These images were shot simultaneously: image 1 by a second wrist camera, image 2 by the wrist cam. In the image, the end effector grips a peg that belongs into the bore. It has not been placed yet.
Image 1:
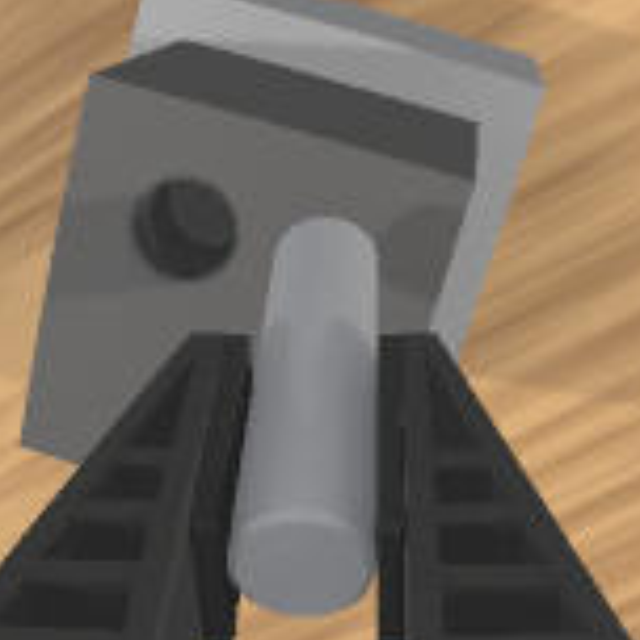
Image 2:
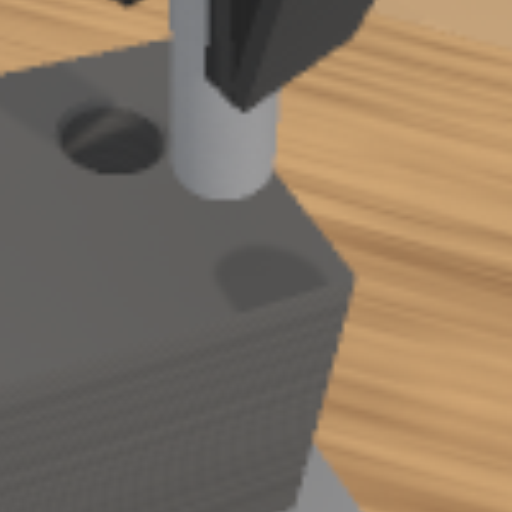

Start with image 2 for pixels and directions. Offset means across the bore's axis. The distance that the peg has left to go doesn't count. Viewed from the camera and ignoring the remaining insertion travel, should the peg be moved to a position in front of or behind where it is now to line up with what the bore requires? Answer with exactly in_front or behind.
behind
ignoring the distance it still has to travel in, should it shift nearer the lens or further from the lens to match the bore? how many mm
further from the lens, 14 mm
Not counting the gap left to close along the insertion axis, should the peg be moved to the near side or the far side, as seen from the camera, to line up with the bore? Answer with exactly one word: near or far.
far
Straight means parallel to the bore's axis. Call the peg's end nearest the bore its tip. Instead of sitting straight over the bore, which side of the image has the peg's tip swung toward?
Right
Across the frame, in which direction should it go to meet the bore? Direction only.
left
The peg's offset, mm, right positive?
14 mm
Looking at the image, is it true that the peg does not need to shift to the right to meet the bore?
Yes
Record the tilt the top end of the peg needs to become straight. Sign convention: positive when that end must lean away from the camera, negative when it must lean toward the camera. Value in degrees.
12.4°
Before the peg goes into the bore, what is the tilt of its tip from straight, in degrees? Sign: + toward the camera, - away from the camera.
-12.4°
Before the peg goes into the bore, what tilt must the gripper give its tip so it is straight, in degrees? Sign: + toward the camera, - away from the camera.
+12.4°
